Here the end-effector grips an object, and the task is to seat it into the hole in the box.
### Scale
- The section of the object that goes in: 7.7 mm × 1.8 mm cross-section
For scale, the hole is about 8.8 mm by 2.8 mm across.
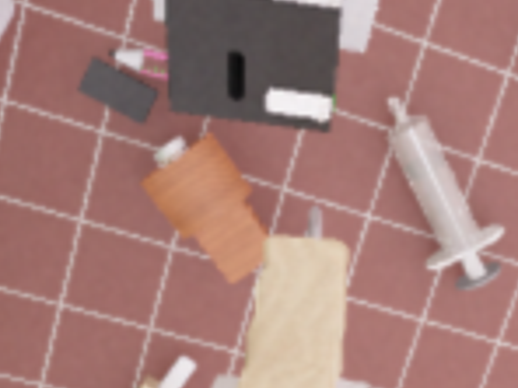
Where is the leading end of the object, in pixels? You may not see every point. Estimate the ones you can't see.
[315, 219]

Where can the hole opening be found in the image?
[235, 76]

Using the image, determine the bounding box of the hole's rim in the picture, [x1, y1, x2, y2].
[226, 50, 245, 100]

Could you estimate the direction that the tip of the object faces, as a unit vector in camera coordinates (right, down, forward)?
[-0.01, -0.73, 0.69]

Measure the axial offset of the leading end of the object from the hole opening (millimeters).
1 mm

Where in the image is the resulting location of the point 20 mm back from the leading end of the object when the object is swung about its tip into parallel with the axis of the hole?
[305, 292]

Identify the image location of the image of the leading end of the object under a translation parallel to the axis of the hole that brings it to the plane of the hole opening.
[316, 215]

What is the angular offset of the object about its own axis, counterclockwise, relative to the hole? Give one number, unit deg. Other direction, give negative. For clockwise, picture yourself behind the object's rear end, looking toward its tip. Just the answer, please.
3

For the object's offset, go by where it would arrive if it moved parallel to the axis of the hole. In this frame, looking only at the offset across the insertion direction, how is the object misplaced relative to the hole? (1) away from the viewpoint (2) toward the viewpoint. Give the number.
1
